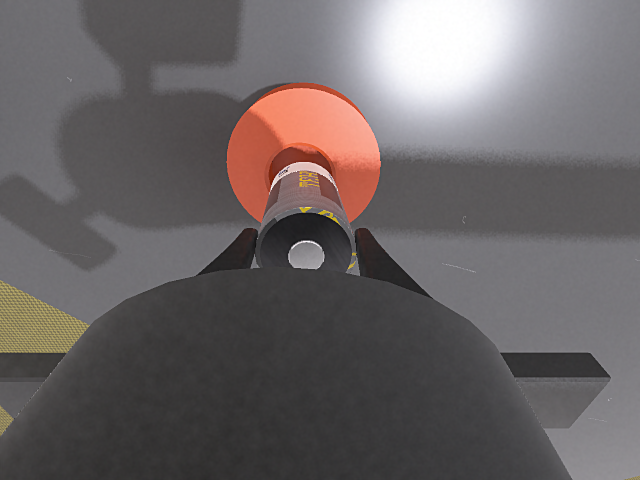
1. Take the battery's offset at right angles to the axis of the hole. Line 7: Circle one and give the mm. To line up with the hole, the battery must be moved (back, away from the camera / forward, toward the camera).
Forward, toward the camera, 3.2 mm

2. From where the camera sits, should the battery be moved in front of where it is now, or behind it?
in front

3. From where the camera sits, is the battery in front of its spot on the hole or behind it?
behind

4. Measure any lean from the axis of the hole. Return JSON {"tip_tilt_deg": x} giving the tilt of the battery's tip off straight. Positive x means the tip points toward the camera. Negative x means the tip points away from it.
{"tip_tilt_deg": -7}

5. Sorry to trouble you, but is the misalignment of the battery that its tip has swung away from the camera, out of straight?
Yes

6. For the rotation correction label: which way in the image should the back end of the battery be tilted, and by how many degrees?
Left, 2°

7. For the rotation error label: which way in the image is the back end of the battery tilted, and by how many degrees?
Right, 2°

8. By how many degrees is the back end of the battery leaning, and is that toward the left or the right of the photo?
2°, toward the right.

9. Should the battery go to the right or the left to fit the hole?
It should go to the left.
